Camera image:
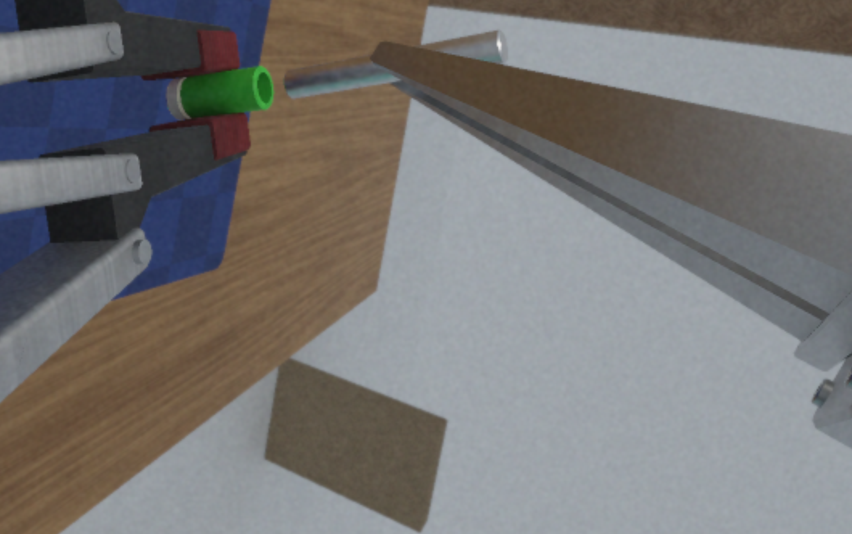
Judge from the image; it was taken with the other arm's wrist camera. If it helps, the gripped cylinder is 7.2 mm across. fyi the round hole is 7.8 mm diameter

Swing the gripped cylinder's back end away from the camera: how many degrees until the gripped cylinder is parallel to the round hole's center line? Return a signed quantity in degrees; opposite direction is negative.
3
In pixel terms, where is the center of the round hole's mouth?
(264, 87)
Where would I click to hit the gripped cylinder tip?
(290, 84)
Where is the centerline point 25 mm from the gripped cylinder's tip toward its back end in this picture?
(385, 67)
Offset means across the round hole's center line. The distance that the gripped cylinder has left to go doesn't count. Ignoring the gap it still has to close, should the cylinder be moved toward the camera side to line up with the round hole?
Yes
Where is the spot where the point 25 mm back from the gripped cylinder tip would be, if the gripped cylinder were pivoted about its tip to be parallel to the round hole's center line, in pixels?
(387, 71)
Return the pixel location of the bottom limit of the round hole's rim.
(266, 103)
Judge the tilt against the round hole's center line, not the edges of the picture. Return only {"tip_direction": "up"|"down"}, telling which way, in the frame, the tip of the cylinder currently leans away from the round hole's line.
{"tip_direction": "down"}
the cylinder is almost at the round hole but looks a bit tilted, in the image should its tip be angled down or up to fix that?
its tip should be angled up.
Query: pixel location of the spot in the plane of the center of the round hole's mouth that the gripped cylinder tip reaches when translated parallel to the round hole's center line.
(270, 87)
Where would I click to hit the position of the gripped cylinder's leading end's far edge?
(295, 83)
